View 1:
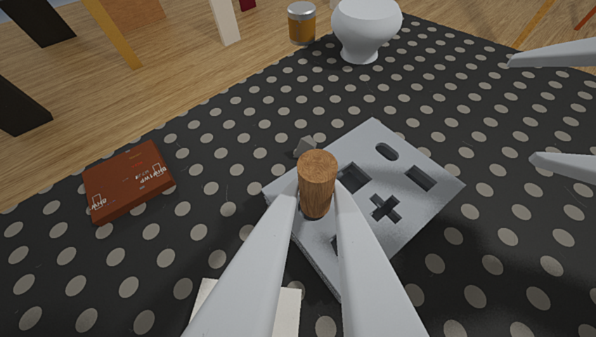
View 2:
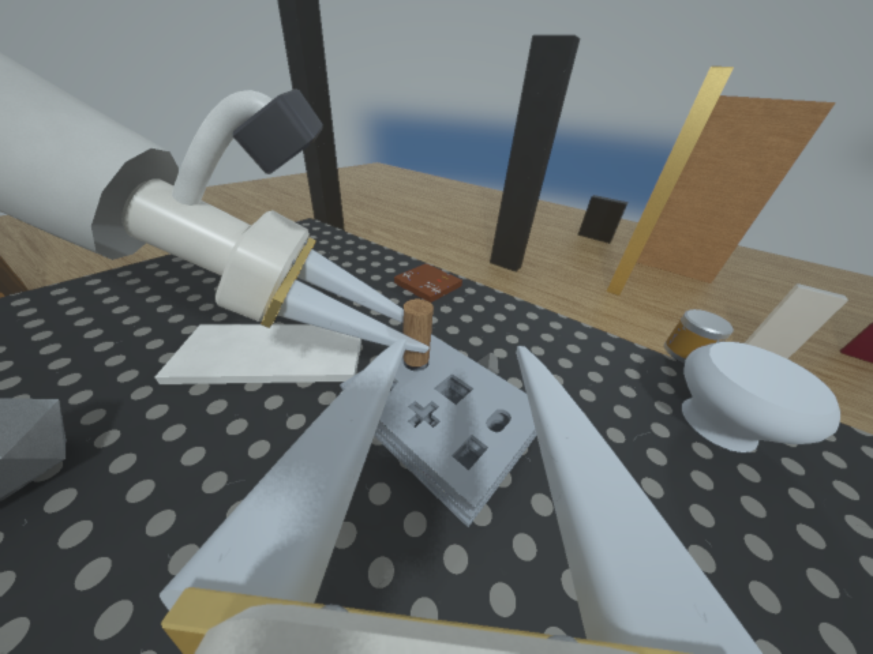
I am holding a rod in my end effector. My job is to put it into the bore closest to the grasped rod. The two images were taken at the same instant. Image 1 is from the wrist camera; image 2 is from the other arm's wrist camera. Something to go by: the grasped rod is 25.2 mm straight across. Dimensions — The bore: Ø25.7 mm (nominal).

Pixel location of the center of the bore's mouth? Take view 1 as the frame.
(312,206)
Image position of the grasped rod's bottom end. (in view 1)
(315,203)
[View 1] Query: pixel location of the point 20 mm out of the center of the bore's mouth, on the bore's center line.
(312,196)
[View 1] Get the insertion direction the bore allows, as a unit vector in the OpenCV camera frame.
[0.04, 0.55, 0.84]
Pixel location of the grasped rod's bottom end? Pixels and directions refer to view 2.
(416,357)
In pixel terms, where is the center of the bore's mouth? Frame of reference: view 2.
(416,361)
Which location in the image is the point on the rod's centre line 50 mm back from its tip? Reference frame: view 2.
(418,315)
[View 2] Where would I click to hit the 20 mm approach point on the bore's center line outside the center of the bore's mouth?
(416,346)
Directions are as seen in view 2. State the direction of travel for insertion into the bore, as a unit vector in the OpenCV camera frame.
[-0.07, 0.79, 0.60]
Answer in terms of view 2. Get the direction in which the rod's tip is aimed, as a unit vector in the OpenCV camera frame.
[-0.07, 0.79, 0.60]
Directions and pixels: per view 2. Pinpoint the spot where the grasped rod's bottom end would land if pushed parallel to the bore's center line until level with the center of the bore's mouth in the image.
(416,363)
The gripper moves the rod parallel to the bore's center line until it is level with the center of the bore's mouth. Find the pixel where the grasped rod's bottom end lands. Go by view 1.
(315,207)
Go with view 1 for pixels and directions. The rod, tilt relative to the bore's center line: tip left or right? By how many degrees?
0.0 deg
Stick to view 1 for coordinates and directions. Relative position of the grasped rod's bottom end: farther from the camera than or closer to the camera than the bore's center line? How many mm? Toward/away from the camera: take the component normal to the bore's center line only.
Closer, 0.2 mm
